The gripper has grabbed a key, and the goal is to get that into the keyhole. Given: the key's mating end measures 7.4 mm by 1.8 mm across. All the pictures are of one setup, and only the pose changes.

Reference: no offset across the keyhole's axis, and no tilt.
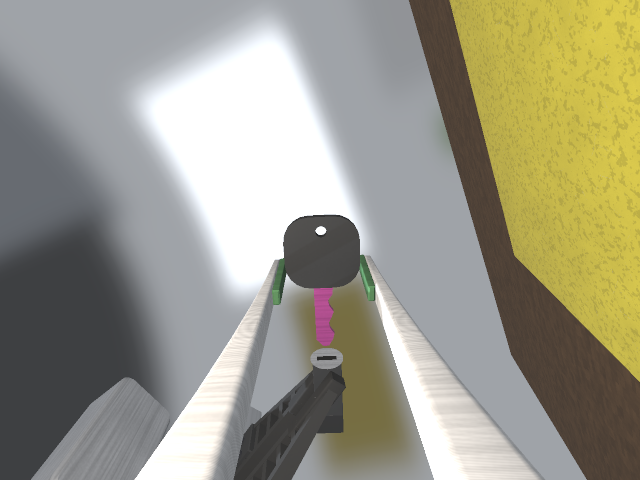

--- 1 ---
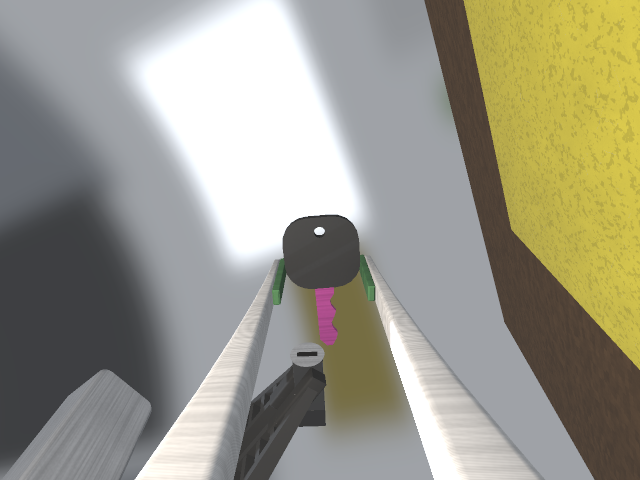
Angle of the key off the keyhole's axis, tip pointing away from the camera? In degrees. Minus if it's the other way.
-4
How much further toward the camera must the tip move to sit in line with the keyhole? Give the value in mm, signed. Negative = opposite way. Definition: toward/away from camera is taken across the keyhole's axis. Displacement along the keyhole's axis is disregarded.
4.9
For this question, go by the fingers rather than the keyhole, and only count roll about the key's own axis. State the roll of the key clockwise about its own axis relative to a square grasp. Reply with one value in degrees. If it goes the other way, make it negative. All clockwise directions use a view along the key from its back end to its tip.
0
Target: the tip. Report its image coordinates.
(330, 343)
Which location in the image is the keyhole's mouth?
(307, 354)

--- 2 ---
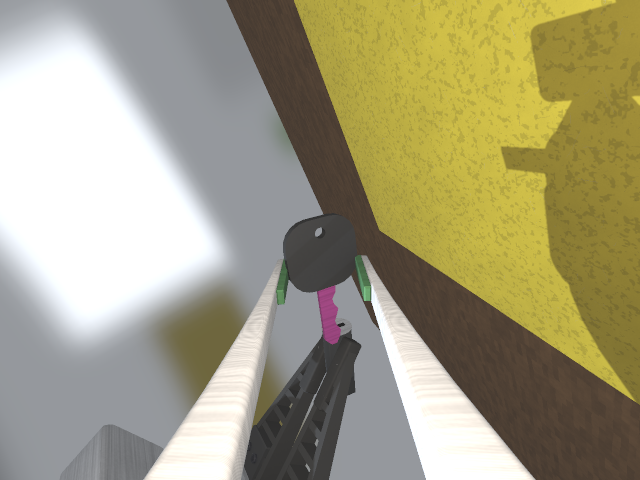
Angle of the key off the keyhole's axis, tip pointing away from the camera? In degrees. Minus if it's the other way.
1
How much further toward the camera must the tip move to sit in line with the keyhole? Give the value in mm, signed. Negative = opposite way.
-11.1
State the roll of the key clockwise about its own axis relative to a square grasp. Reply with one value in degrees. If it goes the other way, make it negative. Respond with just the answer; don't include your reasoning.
-24
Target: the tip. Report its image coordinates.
(333, 342)
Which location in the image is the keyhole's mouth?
(336, 326)

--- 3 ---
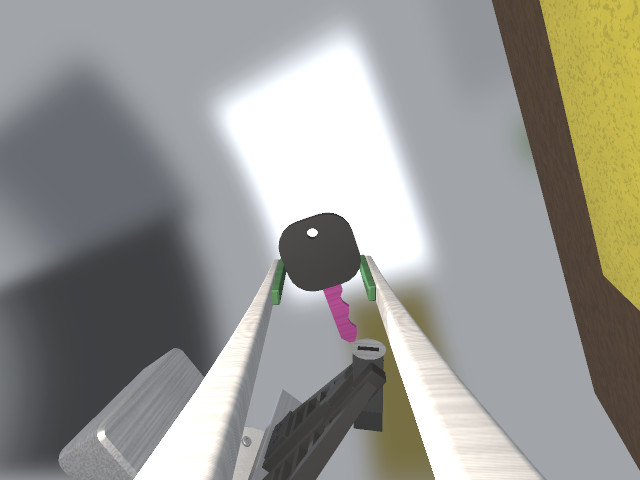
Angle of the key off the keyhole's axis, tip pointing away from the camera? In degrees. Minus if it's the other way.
3
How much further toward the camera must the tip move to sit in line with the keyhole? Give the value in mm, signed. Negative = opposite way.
4.4
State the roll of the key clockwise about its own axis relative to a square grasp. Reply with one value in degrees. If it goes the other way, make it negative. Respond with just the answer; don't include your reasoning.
0
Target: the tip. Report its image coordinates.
(352, 340)
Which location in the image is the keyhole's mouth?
(368, 348)

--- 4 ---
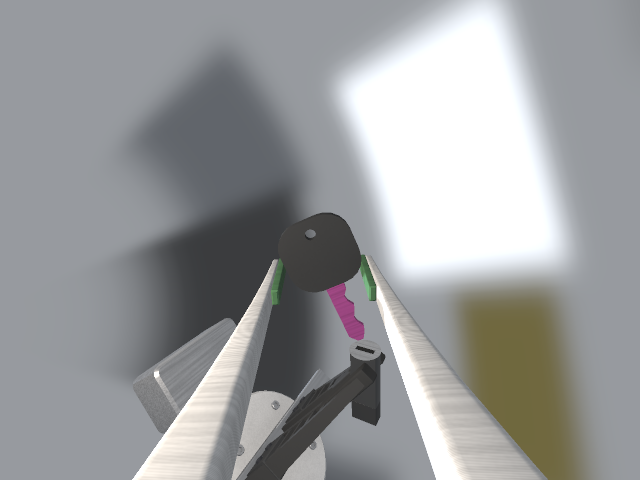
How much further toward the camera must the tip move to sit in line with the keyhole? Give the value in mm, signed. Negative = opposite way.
-5.5
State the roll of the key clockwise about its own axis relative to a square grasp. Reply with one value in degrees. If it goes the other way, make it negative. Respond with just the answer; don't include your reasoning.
0
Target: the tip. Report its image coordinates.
(360, 338)
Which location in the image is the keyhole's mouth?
(365, 349)

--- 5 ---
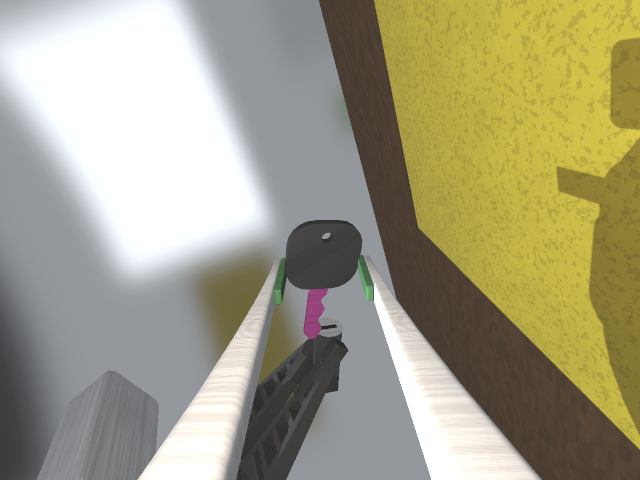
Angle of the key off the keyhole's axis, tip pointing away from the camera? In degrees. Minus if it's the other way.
5
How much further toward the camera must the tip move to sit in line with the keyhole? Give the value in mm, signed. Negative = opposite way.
-11.0
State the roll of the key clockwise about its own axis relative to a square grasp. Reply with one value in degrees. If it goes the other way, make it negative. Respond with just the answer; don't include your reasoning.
-14
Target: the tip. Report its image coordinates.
(311, 337)
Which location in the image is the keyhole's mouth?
(328, 327)

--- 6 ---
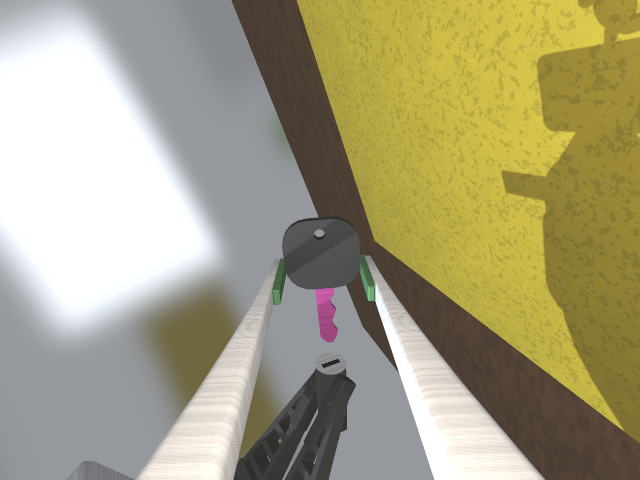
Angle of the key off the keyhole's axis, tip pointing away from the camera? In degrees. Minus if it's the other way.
4
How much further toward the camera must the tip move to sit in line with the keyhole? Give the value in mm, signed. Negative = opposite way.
-0.2
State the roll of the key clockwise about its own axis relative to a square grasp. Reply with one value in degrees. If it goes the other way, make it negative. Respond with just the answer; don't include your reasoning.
0
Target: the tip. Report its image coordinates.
(330, 340)
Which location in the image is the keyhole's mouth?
(330, 363)
